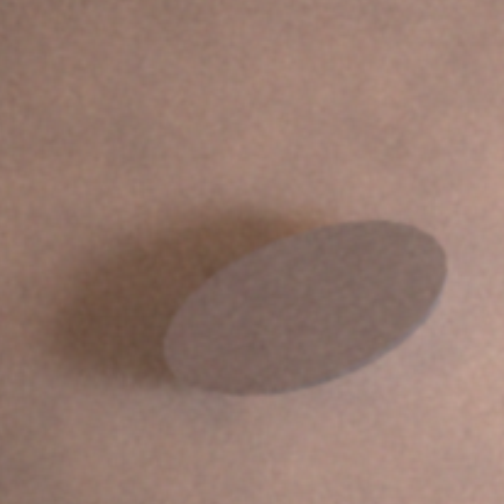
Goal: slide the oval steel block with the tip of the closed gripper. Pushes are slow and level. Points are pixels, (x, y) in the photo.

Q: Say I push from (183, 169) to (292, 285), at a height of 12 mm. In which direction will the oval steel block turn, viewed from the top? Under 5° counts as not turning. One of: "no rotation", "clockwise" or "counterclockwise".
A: no rotation
